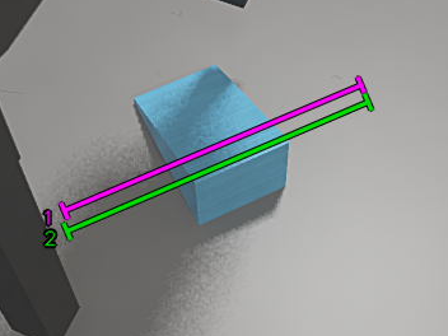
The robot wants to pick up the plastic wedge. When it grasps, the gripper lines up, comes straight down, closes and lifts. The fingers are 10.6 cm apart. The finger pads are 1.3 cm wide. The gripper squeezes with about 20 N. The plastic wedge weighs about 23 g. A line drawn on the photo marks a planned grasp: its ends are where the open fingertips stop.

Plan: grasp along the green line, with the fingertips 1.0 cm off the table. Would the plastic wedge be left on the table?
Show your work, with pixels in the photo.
Open fingertips: (67, 231) and (368, 102)
Way in: clear.
The fingers overlap it by 1.7 cm from their tips.
Width at the pads: 3.0 cm
Once gripped, the pads press on it head-on.
Weight: about 23 g
Center of mass: (216, 144), 0.8 cm horizontally from the middle of where it's gripped
The pads can hold that.
Answer: No
